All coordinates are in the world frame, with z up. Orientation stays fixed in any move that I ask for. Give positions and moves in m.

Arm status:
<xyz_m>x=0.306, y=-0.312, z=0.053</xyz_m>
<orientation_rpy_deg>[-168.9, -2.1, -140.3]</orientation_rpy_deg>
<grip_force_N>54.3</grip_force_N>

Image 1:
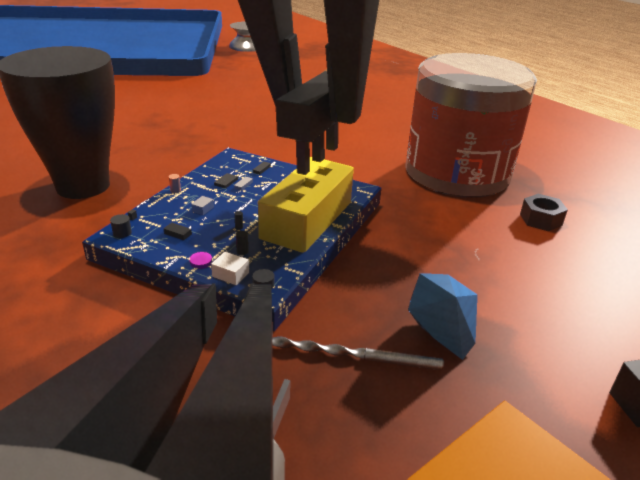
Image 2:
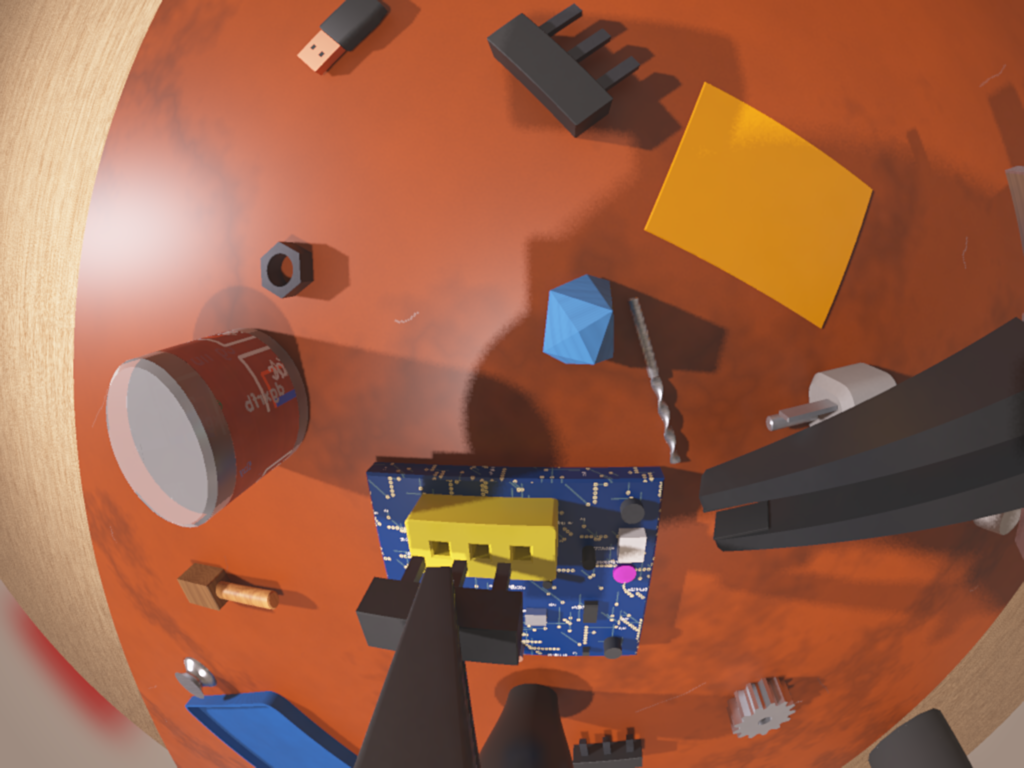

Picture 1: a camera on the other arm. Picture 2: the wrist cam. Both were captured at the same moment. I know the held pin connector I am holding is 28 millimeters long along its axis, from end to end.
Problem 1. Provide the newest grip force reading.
54.3 N
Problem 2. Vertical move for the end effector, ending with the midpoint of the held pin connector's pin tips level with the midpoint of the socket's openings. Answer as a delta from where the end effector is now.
x=0.000, y=0.000, z=-0.009
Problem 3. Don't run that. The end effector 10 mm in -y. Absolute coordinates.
x=0.306, y=-0.322, z=0.053
